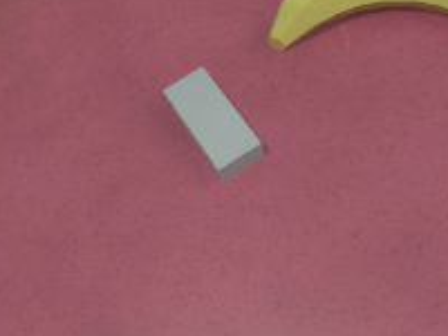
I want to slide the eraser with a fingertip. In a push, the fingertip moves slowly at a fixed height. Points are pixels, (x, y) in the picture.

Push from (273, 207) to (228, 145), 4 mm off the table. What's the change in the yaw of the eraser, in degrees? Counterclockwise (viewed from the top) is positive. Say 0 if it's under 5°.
0
